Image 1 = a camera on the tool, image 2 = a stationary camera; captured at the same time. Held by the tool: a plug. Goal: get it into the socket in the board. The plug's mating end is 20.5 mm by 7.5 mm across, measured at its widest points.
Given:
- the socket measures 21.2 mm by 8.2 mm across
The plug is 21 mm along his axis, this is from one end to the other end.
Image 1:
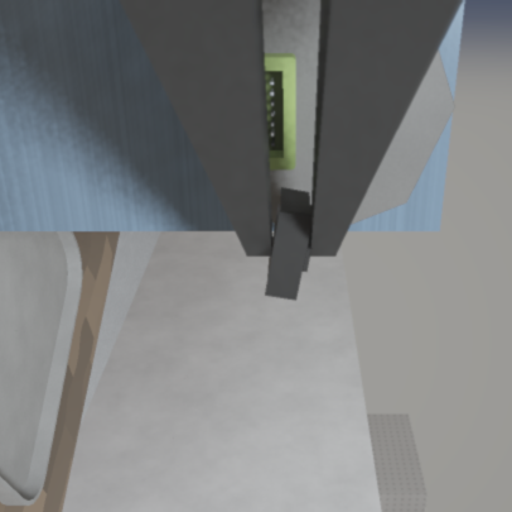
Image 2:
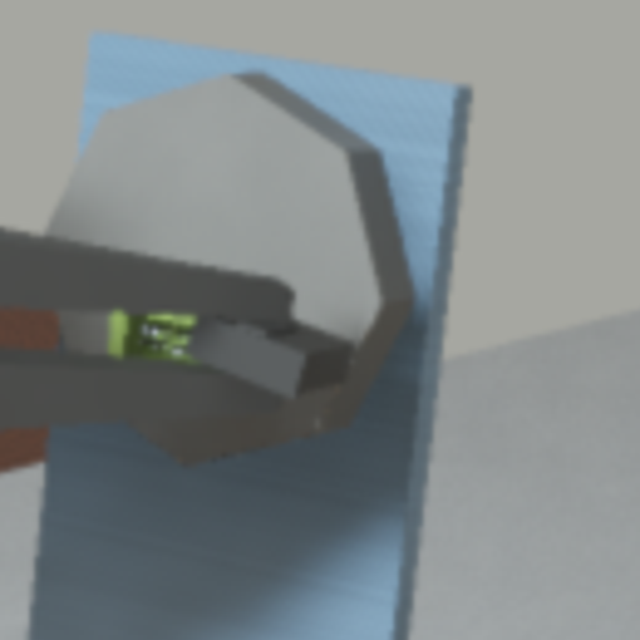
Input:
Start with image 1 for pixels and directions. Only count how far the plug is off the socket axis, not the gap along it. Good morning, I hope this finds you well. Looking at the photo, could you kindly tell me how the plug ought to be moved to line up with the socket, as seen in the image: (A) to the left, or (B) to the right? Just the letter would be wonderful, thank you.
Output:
A

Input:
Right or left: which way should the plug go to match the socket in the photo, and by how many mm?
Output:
Left, 5.4 mm

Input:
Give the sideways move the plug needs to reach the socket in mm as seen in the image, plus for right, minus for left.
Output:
-5.4 mm

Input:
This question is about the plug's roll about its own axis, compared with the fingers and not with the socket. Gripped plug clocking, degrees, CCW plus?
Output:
-10°

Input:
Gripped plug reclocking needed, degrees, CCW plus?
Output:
+10°

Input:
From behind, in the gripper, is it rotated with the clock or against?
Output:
with

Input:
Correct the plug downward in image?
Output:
No

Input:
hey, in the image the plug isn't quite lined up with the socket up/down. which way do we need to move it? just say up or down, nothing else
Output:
up

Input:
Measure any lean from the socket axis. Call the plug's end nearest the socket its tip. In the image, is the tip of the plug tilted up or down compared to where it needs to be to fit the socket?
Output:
up

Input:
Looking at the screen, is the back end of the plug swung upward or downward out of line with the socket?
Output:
downward

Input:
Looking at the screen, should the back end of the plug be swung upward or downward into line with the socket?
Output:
upward

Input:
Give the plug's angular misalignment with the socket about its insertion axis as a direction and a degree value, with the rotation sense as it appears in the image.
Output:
clockwise 10 deg
